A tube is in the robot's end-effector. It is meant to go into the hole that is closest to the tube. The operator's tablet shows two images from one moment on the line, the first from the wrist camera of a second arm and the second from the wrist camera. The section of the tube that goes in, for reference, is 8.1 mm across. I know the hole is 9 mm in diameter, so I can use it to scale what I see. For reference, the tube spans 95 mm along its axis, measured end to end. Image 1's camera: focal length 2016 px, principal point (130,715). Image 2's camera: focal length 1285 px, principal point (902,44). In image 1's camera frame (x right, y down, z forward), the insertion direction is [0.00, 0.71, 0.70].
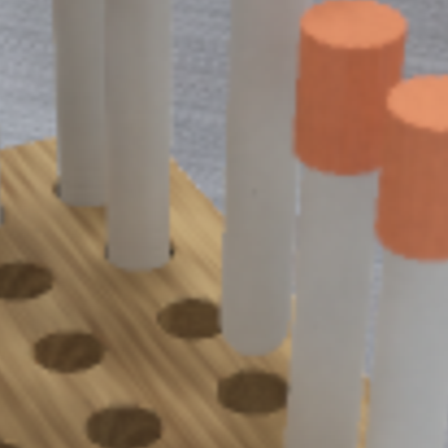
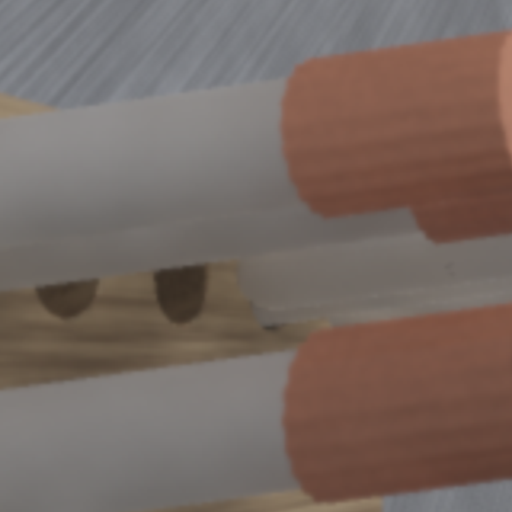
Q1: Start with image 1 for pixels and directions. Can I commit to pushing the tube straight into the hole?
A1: Yes. It's lined up and straight, so push it straight in.

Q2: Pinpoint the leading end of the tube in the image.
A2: (253,350)

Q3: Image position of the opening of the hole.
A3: (253,391)

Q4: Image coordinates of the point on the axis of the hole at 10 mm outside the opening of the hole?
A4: (256,318)

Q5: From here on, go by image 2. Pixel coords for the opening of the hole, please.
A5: (183,279)

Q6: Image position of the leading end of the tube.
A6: (242,274)

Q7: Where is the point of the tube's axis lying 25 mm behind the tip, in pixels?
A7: (485,241)

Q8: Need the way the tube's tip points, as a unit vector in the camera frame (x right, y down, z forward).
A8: [-0.99, 0.14, 0.02]

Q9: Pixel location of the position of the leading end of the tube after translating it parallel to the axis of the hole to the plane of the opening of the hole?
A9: (184,282)

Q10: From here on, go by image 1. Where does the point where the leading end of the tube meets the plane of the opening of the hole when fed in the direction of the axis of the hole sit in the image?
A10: (251,392)

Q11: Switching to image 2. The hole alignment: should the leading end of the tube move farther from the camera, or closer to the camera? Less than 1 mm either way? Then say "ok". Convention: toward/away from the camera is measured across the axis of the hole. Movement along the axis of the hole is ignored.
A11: ok

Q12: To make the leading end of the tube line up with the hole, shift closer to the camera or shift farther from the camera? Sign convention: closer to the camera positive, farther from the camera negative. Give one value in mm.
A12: 0.2
